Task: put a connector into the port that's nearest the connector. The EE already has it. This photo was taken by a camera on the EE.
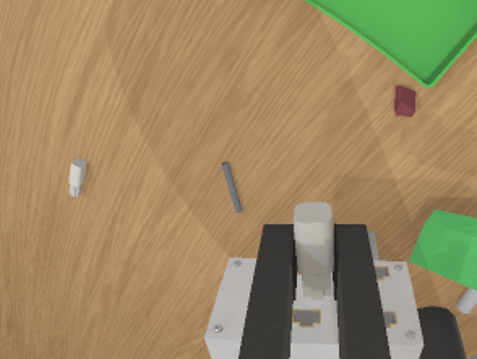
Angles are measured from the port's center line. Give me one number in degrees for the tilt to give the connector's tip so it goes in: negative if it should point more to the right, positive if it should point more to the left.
+2°
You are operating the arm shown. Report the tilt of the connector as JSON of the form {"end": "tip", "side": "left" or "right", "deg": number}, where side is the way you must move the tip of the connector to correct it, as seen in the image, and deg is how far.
{"end": "tip", "side": "left", "deg": 2}
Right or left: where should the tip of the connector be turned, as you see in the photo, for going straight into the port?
left
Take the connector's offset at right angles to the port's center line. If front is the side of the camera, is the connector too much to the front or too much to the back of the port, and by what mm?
Too much to the front, 1.7 mm.
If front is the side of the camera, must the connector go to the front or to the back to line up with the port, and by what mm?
To the back, 1.7 mm.
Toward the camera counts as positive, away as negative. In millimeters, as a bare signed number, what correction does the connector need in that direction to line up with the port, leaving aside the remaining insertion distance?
-1.7
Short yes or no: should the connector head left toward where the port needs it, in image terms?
Yes
